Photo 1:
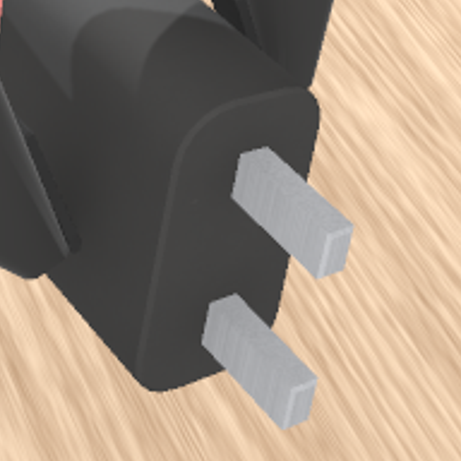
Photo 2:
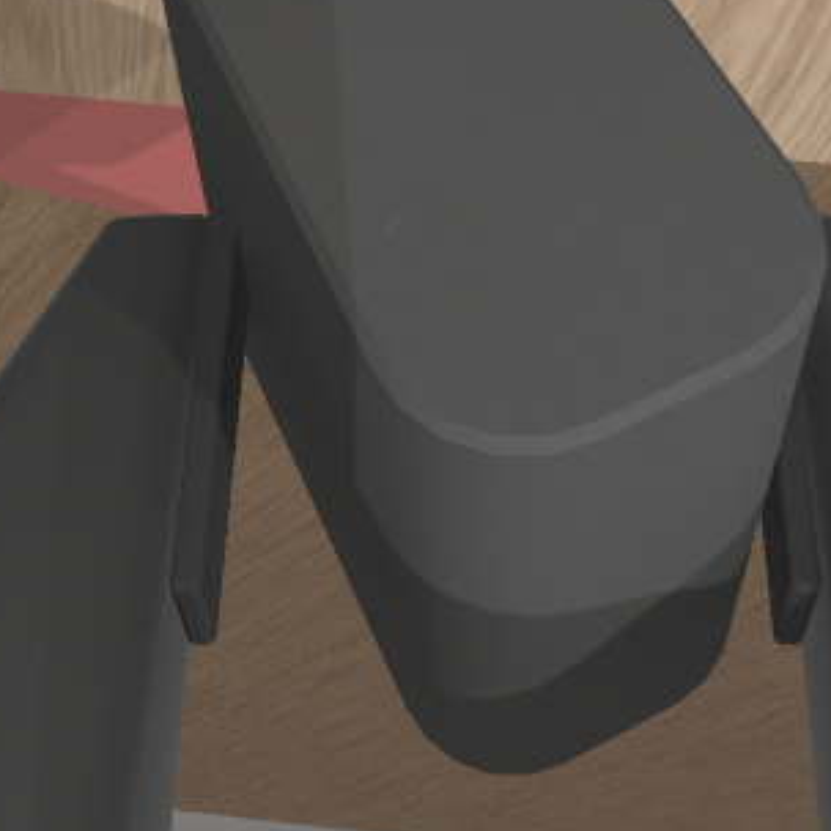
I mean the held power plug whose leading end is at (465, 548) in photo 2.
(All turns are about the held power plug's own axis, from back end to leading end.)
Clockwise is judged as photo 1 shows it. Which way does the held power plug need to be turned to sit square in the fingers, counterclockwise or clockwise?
counterclockwise
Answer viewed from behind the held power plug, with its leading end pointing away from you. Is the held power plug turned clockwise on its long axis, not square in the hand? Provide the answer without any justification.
no
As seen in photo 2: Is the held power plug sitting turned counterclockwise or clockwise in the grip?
counterclockwise
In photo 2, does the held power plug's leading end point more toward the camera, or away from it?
away
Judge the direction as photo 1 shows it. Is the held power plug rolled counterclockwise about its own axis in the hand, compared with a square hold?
no
